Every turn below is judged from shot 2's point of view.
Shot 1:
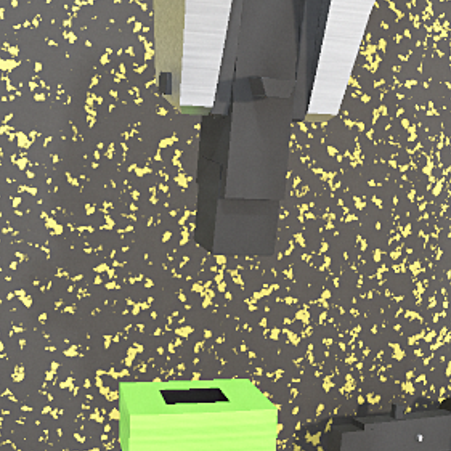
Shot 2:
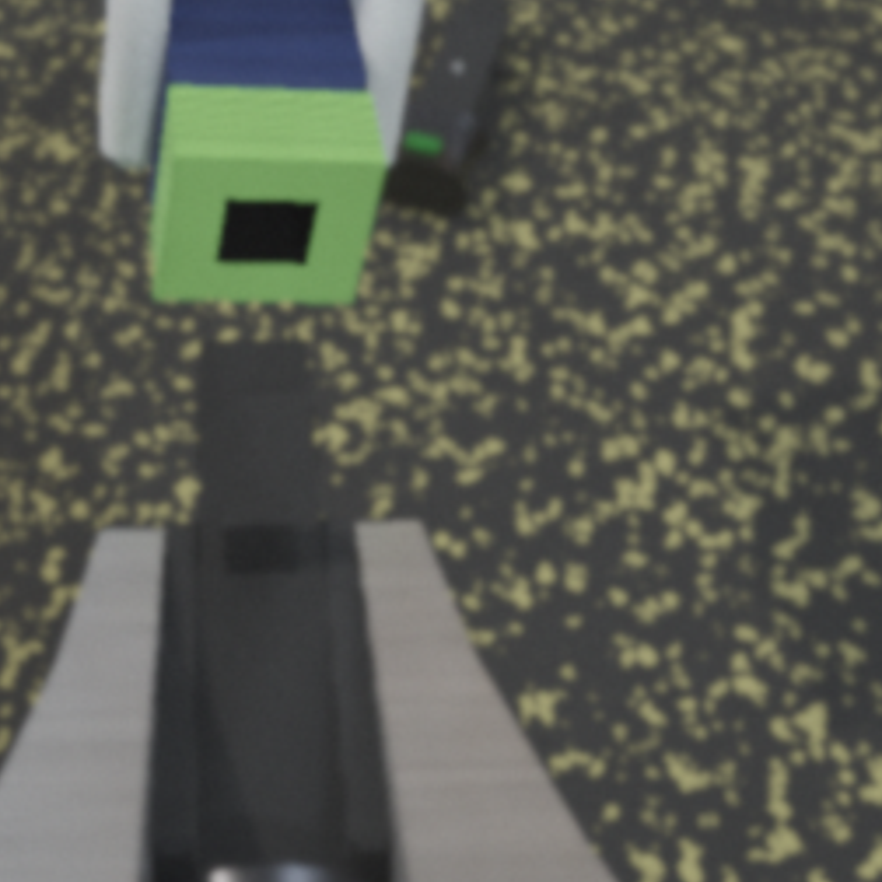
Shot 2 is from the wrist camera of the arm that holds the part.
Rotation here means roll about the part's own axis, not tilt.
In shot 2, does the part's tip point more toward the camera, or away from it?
Away
